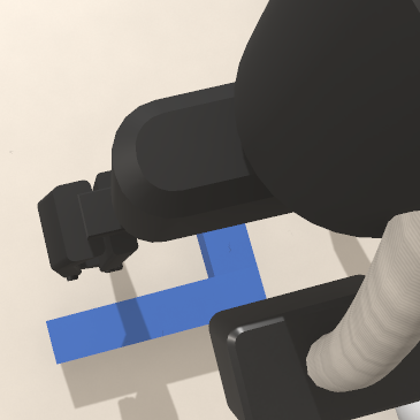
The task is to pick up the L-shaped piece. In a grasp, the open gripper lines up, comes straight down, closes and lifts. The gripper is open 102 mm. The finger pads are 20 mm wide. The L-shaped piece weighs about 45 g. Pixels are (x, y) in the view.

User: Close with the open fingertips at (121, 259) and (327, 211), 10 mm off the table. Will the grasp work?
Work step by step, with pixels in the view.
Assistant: Way in: clear.
The fingers overlap it by 7 mm from their tips.
Width at the pads: 20 mm
Once gripped, the pads press on it head-on.
Weight: about 45 g
Center of mass: (175, 289), 34 mm horizontally from the middle of where it's gripped
The pads can hold that.
Answer: Yes
